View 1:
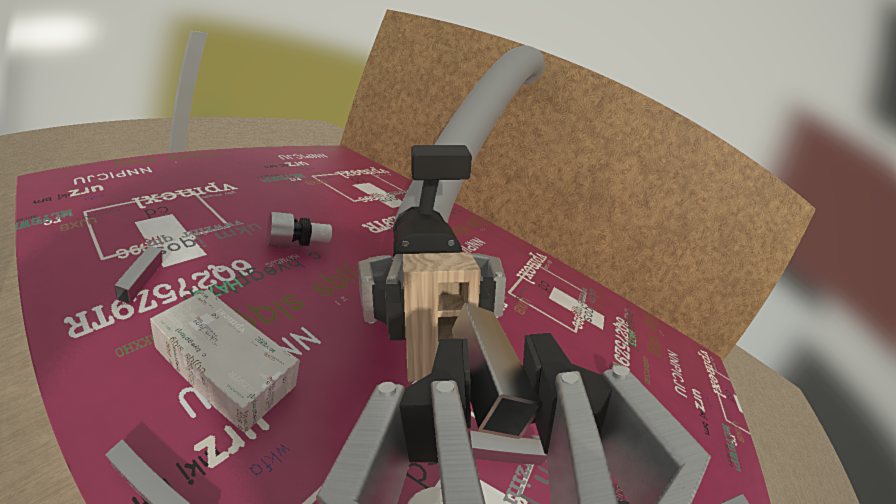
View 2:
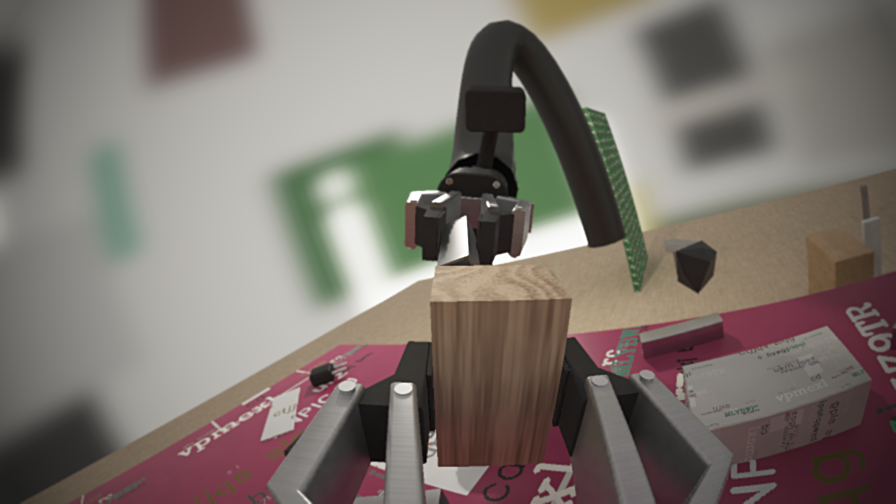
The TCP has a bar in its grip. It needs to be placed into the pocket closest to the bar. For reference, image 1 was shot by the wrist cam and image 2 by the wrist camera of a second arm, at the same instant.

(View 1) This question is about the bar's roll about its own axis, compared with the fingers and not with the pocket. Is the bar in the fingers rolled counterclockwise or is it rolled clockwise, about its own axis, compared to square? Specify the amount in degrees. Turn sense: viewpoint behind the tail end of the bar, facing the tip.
Clockwise, 26°
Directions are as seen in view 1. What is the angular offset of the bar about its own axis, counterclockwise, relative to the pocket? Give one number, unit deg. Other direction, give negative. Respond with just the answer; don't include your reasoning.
-23
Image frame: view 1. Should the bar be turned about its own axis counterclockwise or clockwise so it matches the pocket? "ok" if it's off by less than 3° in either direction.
Counterclockwise
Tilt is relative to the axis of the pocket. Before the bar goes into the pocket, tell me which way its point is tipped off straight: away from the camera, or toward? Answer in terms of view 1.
Away
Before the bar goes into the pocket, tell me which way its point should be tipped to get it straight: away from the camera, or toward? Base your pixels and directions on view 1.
Toward
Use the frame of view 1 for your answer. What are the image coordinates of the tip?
[473, 322]
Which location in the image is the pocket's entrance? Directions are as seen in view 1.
[453, 297]
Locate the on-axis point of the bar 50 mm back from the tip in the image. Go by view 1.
[499, 390]
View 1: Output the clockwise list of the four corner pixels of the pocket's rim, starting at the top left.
[438, 283], [469, 282], [467, 310], [438, 311]
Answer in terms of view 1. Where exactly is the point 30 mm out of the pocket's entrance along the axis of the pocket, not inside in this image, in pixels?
[463, 326]
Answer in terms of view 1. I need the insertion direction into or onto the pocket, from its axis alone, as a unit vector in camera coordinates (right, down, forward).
[-0.13, -0.31, 0.94]
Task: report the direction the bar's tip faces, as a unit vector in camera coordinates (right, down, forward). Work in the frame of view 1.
[-0.11, -0.27, 0.96]
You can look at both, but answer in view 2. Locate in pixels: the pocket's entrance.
[474, 303]
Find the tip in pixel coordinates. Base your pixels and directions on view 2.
[459, 276]
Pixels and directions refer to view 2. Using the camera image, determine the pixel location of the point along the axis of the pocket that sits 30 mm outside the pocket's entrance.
[470, 273]
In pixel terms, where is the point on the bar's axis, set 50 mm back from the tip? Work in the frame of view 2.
[459, 239]
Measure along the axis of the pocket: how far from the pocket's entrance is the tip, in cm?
2.66 cm
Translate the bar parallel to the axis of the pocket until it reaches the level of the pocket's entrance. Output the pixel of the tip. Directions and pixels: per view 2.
[460, 303]
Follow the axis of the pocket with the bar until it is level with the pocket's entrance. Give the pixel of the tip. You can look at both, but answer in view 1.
[463, 296]
